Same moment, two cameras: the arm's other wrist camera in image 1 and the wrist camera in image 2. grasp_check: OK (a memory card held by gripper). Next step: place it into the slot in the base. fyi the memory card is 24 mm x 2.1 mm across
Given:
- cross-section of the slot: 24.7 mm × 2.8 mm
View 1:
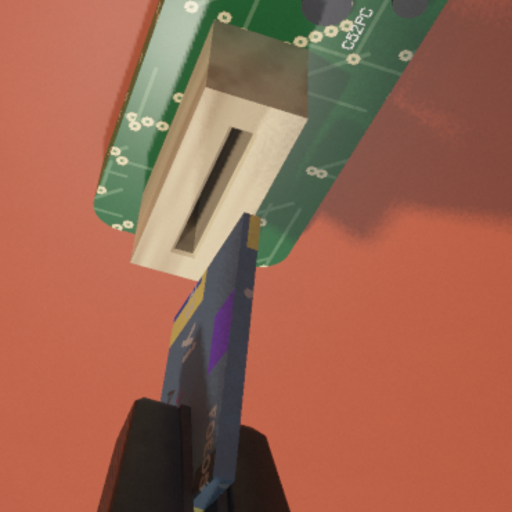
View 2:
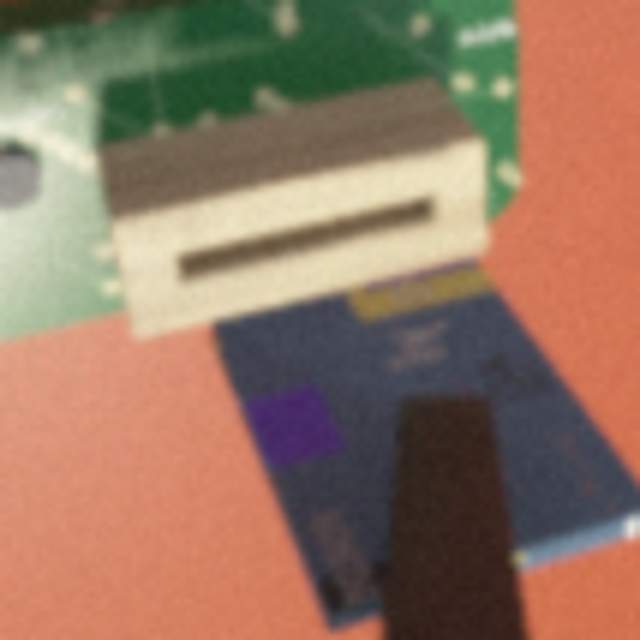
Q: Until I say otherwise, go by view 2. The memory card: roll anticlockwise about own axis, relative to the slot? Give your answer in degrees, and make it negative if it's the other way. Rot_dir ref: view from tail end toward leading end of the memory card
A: -3
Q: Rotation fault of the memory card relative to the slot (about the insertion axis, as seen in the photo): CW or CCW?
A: CW
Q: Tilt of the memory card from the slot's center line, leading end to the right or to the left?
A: Left
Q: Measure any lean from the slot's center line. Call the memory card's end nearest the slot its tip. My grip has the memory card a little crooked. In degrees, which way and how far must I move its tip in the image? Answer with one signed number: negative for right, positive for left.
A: -2°
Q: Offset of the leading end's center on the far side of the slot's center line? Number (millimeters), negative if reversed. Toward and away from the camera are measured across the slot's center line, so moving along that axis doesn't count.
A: -1.4
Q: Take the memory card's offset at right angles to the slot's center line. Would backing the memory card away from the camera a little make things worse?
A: No
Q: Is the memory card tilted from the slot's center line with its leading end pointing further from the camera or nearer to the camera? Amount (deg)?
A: Nearer, 2°
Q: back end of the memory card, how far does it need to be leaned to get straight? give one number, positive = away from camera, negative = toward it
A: -2°
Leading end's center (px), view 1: (214, 270)
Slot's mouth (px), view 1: (210, 197)
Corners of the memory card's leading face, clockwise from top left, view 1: (244, 210), (261, 216), (189, 321), (174, 316)
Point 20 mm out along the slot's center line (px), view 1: (197, 320)
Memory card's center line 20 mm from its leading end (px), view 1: (194, 416)
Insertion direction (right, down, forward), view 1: [0.09, -0.70, 0.71]
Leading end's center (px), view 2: (346, 295)
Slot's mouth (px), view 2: (311, 238)
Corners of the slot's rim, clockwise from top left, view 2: (177, 256), (434, 196), (436, 220), (182, 281)
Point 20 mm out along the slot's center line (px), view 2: (374, 367)
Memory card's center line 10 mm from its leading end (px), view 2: (386, 367)
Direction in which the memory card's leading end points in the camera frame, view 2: [-0.38, -0.45, 0.81]
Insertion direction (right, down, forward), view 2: [-0.34, -0.44, 0.83]
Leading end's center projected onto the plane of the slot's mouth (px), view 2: (310, 224)
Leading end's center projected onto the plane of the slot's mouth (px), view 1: (221, 201)
